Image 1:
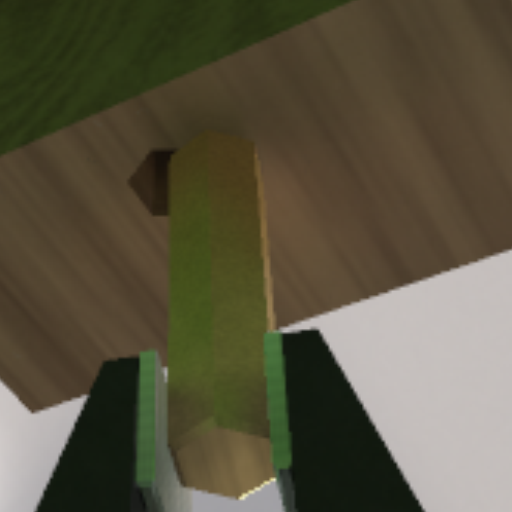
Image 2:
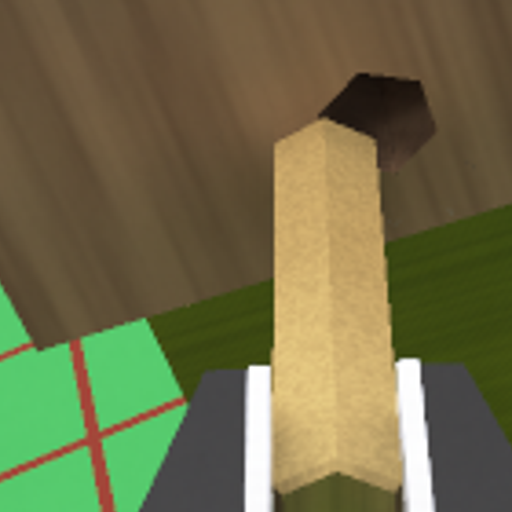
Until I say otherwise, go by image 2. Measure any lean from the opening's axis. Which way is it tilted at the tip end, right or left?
right
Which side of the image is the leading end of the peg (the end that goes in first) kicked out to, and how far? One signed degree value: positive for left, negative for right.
-3°
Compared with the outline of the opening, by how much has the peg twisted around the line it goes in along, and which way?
Clockwise, 17°.
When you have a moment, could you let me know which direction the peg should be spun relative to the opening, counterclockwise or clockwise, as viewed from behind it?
Counterclockwise
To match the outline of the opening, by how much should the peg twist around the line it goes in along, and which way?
Anticlockwise, 17°.
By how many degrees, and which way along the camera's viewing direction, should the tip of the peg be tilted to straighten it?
4° away from the camera
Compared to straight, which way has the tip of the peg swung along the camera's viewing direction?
Toward the camera
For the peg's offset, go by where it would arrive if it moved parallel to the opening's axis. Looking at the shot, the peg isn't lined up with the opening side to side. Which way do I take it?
Right
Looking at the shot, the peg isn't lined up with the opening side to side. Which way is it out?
Left
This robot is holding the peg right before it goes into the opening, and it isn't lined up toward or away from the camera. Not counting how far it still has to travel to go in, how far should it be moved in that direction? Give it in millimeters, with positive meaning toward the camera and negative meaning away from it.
+2.5 mm
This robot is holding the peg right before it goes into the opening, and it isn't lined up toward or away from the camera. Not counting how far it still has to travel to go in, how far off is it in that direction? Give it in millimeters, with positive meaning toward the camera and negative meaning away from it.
-2.5 mm
